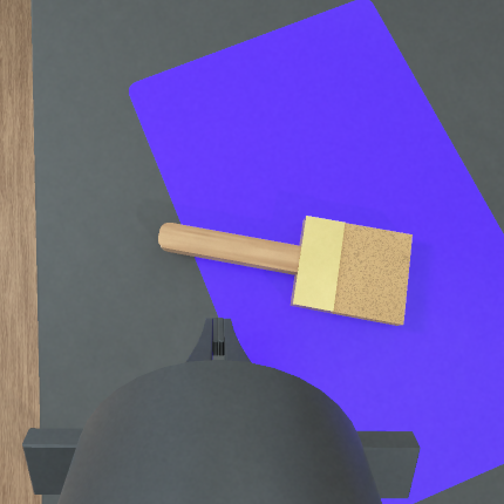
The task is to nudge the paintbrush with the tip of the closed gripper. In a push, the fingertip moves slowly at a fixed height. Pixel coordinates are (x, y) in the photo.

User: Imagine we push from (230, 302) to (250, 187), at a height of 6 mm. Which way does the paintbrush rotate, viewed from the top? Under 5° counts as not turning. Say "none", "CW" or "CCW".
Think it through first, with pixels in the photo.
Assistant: In the photo, it goes mostly up.
The center of mass is at (309, 262).
The push's line passes left of the center of mass.
Pushing up, left of the center of mass, turns it clockwise.
Answer: CW
